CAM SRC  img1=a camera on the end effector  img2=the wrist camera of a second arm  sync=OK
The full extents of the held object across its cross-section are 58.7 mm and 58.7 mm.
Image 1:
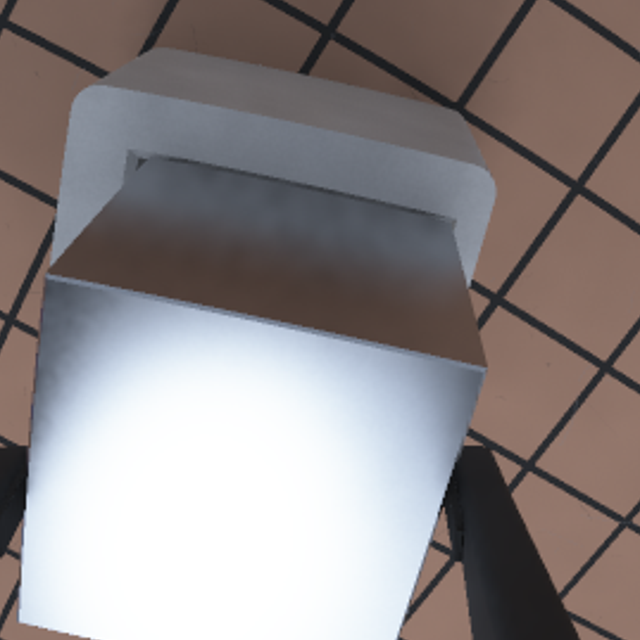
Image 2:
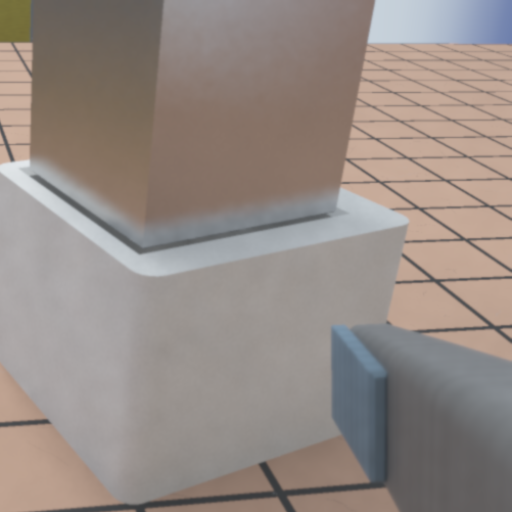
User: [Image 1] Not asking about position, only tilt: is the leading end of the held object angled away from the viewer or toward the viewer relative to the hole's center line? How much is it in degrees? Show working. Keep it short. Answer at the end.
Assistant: Leading end at (270, 325)
50 mm back along its center line: (241, 444)
If it were straight, that would be at (241, 444)
The difference has a component of 0.6 px toward the viewer
At about 5.54 px/mm, that's 0.6 / 5.54 = 0.1 mm
Its back end leans asin(0.1 / 50) = 0° that way
Answer: 0°
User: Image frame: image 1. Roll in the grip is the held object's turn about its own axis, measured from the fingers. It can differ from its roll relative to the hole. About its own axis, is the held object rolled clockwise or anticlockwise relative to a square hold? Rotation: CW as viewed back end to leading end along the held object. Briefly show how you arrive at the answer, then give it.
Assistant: Across its leading end, its midline runs from (127, 295) to (412, 357)
Square in the fingers, that would run from (126, 326) to (417, 327)
So it's rolled about 13° clockwise
Answer: clockwise
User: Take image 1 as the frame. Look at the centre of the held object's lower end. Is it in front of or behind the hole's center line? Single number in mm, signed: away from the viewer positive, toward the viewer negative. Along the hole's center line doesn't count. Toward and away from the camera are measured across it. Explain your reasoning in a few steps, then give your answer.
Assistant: Image 1: leading end at (270, 325), hole at (259, 332)
Image 2: leading end at (175, 190), hole at (175, 189)
Let g be the gap along the axis, d the offset away from image 1's camera, and s the offset to the right in image 1
s ≈ 1.7 mm
In image 1 it looks -1.9 mm out along the axis: 0.39 g + 0.92 d - 0.01 s = -1.9
In image 2 it looks -0.2 mm out along the axis: 0.94 g + 0.28 d - 0.19 s = -0.2
Solving: g = 0.8 mm, d = -2.4 mm
Answer: -2.4
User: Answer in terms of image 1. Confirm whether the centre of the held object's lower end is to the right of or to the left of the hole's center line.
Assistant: right
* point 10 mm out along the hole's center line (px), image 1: (254, 352)
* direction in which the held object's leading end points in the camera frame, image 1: [0.03, -0.49, 0.87]
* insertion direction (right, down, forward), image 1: [0.03, -0.50, 0.87]
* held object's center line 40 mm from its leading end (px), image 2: (190, 39)
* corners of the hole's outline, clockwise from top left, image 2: (26, 169), (199, 146), (338, 212), (141, 249)
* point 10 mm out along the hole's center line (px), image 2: (178, 154)
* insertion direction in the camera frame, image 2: [-0.03, 0.91, 0.42]
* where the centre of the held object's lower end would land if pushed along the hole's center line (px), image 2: (174, 193)
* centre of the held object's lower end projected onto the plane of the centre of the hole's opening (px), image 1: (270, 324)
